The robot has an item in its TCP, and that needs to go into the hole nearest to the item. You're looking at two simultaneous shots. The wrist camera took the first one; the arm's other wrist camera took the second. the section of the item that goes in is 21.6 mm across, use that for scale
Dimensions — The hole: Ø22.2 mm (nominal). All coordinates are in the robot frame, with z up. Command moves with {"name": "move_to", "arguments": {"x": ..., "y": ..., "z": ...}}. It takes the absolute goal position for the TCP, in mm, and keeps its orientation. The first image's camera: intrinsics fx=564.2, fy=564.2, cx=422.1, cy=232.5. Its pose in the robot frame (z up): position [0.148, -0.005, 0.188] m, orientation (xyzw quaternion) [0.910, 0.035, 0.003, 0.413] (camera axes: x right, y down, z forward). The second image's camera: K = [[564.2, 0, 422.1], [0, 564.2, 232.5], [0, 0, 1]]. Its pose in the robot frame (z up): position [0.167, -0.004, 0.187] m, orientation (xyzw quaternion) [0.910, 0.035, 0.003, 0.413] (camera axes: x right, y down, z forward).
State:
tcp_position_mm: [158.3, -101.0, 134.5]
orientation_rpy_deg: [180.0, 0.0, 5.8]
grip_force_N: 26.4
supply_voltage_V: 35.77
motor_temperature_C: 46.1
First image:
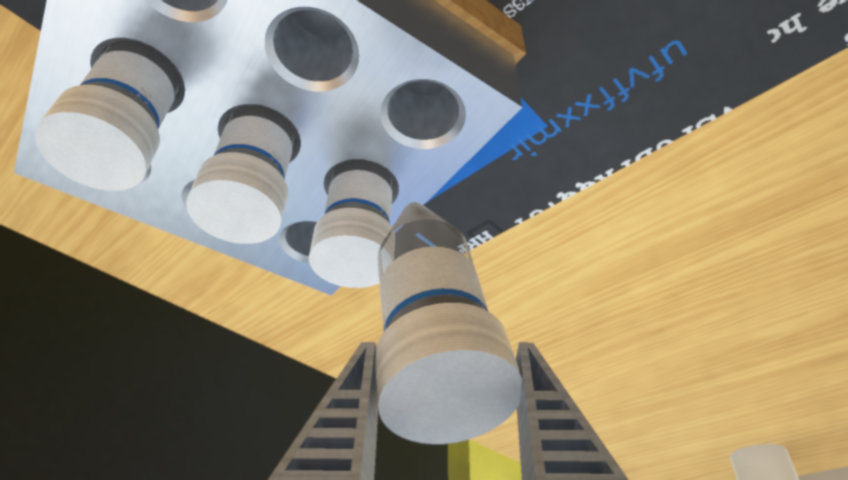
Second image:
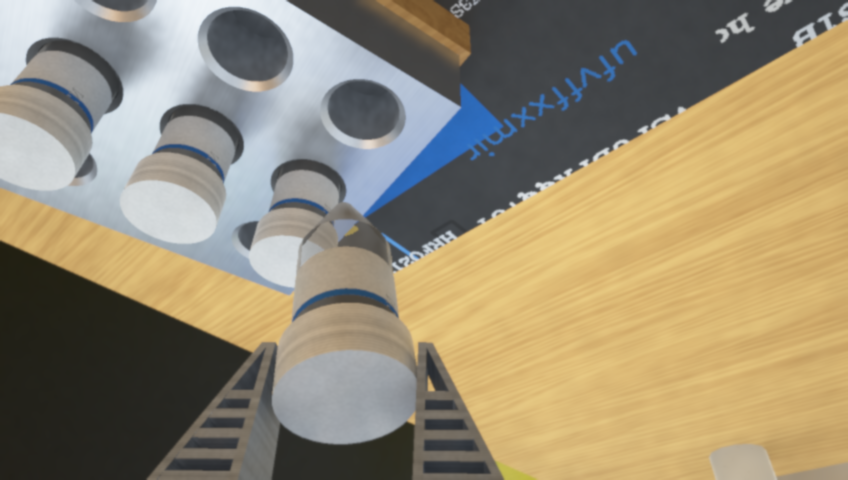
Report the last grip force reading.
26.4 N

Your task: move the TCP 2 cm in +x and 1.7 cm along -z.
{"name": "move_to", "arguments": {"x": 178.3, "y": -101.0, "z": 117.5}}

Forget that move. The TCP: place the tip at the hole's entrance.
{"name": "move_to", "arguments": {"x": 159.7, "y": -100.1, "z": 95.2}}
